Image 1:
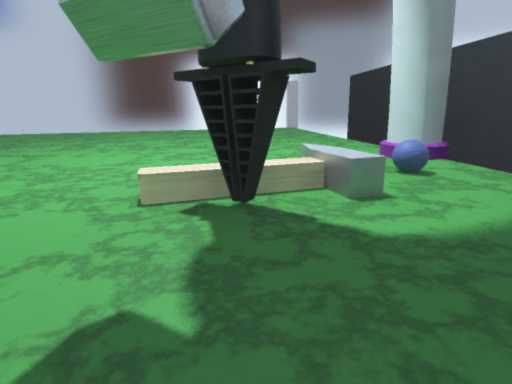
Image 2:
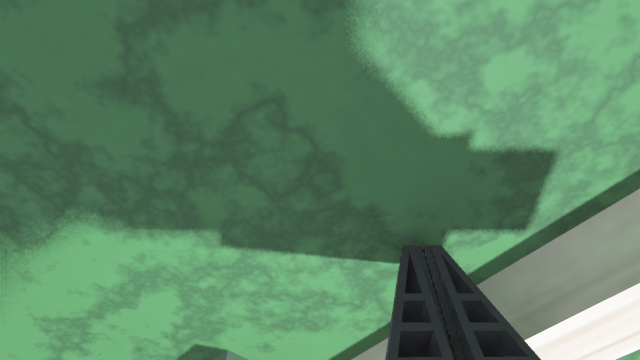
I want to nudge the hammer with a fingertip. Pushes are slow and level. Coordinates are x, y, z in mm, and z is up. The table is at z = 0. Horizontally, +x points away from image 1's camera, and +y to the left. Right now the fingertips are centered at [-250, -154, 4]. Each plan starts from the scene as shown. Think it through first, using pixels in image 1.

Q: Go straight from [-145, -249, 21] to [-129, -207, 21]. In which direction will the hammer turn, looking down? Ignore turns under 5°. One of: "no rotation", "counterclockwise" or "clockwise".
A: Center of mass: [327, 168]
Path: [337, 154] to [295, 153]
Looking along the push, its line passes 48 mm right of the center of mass.
Pushing on the right turns it counterclockwise.
Answer: counterclockwise

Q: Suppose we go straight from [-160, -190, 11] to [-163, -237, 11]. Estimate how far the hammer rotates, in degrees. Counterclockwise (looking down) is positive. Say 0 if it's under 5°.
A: Center of mass: [327, 168]
Path: [282, 167] to [329, 167]
Looking along the push, its line passes 26 mm left of the center of mass.
Pushing on the left turns it clockwise.
Answer: -30

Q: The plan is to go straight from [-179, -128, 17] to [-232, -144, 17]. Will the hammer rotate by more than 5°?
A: Center of mass: [327, 168]
Path: [218, 166] to [231, 178]
Looking along the push, its line passes 93 mm right of the center of mass.
Pushing on the right turns it counterclockwise.
Answer: Yes
